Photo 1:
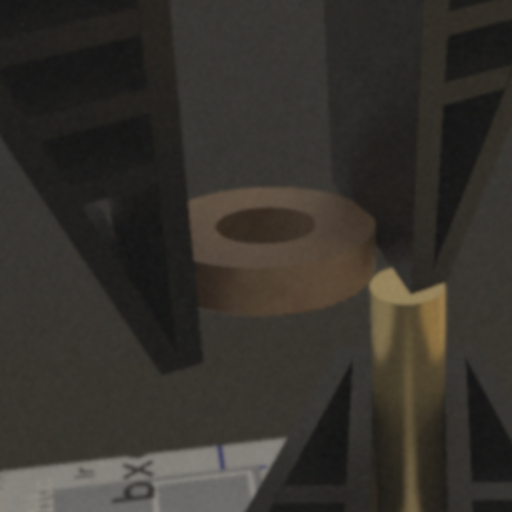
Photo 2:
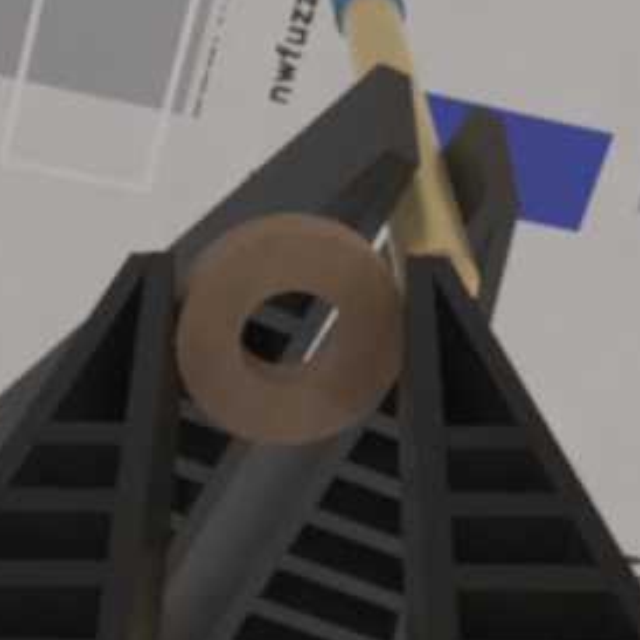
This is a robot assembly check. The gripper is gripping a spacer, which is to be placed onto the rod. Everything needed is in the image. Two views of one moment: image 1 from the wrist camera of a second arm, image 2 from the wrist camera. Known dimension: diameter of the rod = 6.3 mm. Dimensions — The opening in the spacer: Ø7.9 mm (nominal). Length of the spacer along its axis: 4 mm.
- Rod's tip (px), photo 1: [407, 285]
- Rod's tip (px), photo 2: [438, 285]
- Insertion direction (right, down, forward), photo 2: [-0.08, -0.41, 0.91]
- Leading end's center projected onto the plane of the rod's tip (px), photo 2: [283, 288]
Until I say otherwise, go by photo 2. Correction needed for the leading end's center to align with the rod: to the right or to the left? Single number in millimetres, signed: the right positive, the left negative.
+12.1
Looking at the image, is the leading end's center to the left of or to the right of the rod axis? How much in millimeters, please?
12.1 mm left
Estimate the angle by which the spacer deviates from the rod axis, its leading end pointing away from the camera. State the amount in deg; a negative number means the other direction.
+4.8
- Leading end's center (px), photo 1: [267, 272]
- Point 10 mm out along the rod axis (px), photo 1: [405, 179]
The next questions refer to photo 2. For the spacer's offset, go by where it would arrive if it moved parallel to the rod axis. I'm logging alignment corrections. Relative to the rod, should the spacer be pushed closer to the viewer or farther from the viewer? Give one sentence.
It should be pushed farther from the viewer.
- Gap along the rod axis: 4.6 mm
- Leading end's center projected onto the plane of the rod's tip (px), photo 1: [270, 320]
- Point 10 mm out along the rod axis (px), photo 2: [455, 350]
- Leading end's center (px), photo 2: [286, 317]
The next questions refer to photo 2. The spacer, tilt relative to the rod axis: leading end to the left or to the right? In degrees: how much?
4.9° left
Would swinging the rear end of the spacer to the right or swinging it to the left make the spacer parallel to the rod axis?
Left
